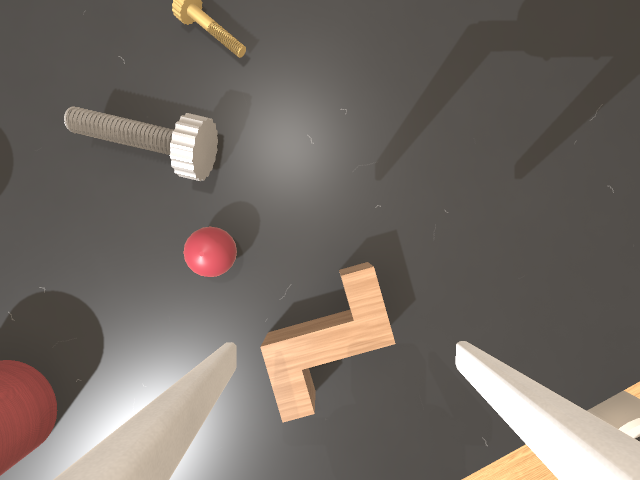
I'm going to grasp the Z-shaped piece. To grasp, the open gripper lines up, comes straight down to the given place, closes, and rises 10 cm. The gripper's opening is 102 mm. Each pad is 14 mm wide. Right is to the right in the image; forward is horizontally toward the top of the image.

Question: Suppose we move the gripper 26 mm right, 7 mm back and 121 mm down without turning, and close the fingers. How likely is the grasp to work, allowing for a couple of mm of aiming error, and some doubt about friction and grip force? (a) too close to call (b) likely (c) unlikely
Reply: b
